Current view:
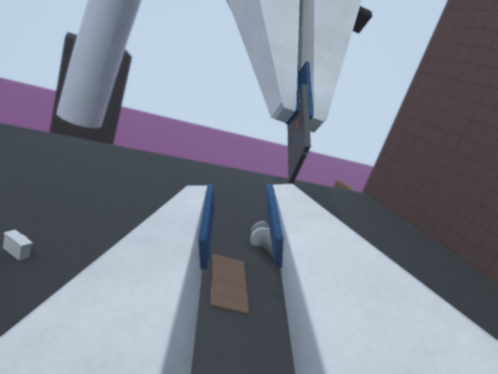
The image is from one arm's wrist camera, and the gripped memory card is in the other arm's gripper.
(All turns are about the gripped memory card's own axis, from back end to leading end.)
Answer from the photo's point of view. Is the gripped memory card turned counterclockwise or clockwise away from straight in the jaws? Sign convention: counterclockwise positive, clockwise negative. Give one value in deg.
14.1
